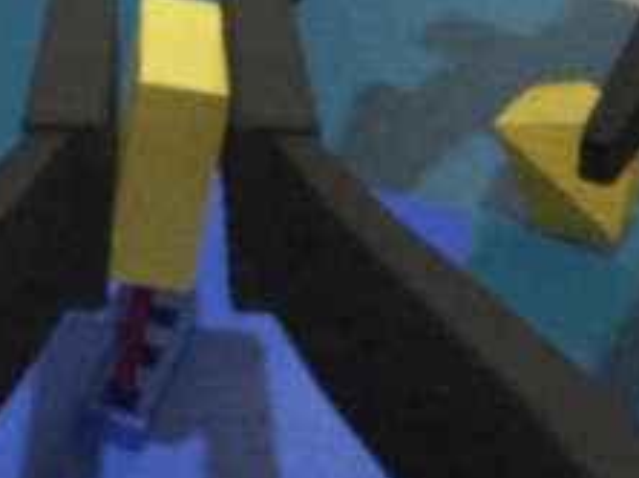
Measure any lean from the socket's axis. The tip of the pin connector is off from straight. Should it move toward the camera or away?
away
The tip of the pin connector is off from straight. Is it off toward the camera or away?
toward
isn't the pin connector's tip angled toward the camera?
yes
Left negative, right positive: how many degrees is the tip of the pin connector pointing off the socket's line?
-1.6°
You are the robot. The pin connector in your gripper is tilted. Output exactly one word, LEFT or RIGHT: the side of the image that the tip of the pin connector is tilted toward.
LEFT
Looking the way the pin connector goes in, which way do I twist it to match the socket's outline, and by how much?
Clockwise, 16.1°
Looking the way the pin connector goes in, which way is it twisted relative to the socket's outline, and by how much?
Counterclockwise, 16.1°
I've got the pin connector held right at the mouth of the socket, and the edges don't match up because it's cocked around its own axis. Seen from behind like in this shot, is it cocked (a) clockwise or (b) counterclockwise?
b
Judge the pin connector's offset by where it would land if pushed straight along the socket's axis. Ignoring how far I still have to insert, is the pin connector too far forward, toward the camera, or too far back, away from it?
It's too far forward.
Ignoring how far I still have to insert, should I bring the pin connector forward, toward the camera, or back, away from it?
I should bring it back.
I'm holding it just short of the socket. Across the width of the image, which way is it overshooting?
To the left.
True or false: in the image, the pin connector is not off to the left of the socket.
False
